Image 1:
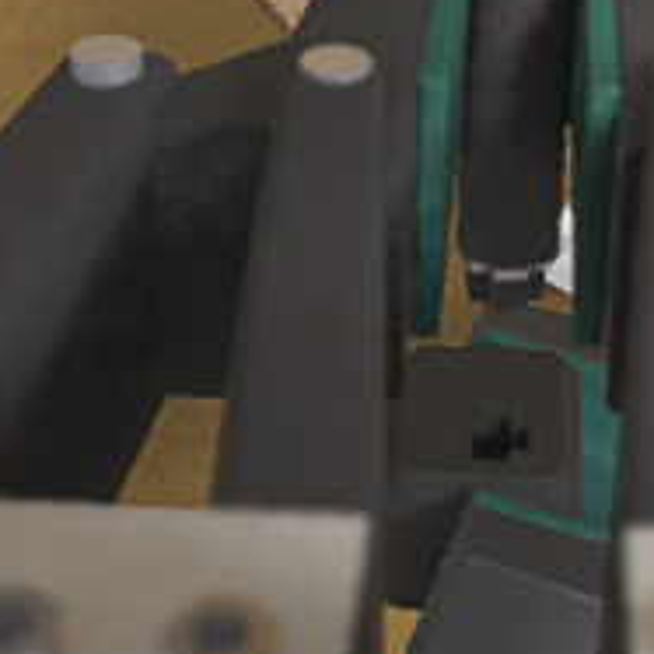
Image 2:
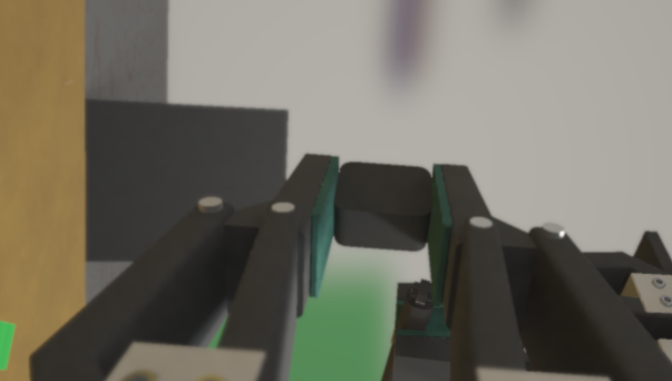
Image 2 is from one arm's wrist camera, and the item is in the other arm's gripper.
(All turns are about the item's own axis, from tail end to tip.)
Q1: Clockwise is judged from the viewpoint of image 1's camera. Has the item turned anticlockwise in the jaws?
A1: Yes
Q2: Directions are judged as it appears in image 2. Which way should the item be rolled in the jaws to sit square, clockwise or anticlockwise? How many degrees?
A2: Anticlockwise, 10°
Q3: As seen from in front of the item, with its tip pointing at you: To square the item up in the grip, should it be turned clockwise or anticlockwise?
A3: Anticlockwise
